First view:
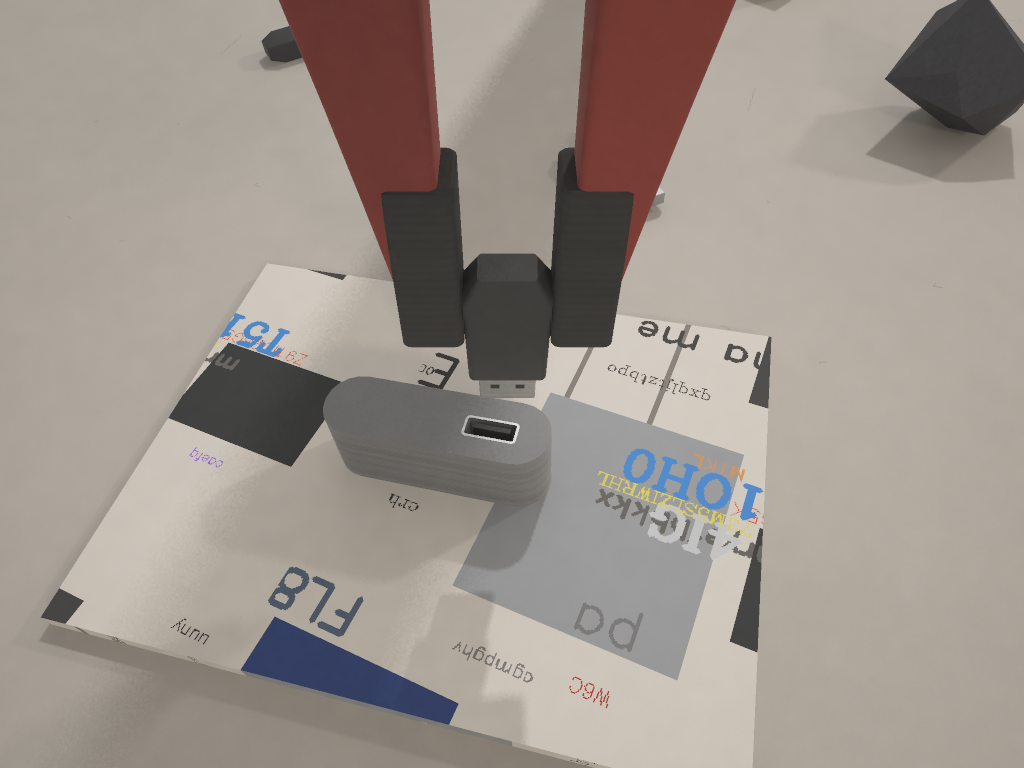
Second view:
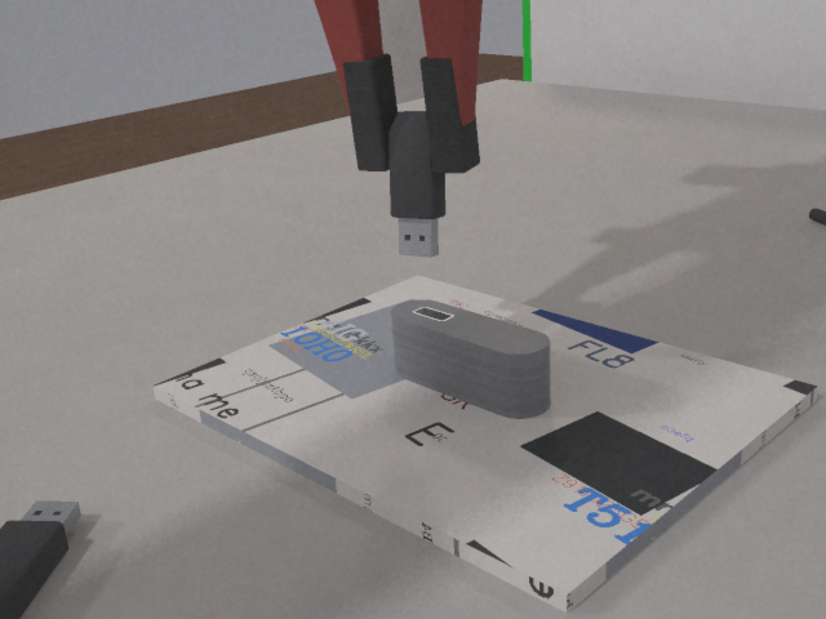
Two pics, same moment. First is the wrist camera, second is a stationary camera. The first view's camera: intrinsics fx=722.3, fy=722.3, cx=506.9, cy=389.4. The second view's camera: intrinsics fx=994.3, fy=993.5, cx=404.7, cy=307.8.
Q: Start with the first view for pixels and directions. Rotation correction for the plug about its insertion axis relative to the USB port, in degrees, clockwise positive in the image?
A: +14
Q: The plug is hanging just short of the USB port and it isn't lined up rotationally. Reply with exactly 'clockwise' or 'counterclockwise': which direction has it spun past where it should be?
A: counterclockwise
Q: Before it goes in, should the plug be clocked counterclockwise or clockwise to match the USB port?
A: clockwise
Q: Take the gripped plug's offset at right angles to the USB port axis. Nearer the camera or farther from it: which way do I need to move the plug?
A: Farther from it.
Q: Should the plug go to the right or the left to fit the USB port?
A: It should go to the left.
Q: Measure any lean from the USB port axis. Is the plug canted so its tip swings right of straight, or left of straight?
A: Left
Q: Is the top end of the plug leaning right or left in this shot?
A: Right.
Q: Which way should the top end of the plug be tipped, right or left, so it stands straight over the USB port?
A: It should be tipped left.
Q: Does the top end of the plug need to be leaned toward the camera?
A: No
